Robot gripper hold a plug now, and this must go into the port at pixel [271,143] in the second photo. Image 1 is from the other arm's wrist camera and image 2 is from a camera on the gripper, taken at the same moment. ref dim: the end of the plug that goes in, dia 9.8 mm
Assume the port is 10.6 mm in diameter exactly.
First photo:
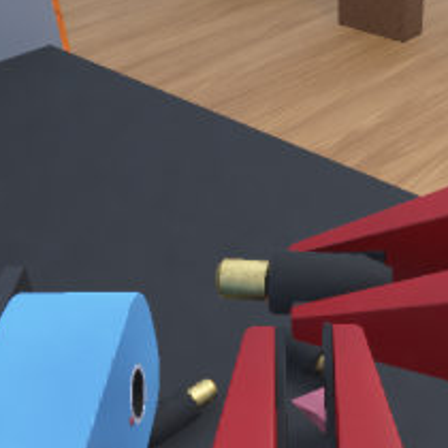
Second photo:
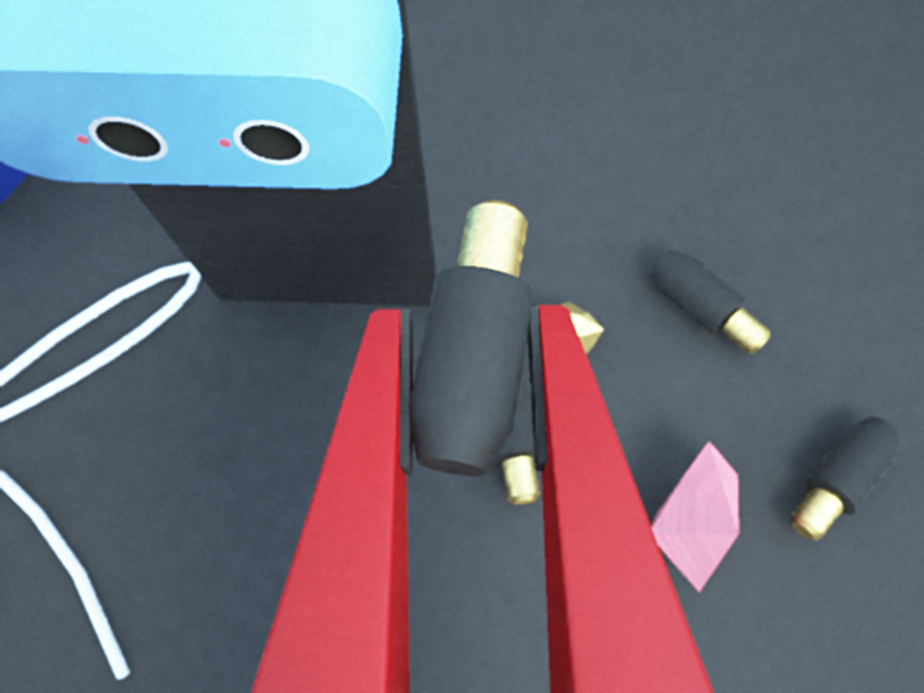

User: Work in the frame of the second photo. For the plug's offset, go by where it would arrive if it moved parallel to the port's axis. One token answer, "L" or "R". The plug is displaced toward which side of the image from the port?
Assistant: R

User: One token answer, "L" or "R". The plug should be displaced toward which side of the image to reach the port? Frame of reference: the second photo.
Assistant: L

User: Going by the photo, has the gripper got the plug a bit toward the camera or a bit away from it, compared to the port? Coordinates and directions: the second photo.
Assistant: A bit toward the camera, 8 mm.

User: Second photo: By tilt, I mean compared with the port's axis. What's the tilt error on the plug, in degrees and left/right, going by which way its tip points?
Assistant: 8° right

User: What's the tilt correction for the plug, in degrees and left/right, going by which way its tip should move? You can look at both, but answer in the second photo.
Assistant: 8° left

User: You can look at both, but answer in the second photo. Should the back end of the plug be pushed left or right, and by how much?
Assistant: Right, 8°
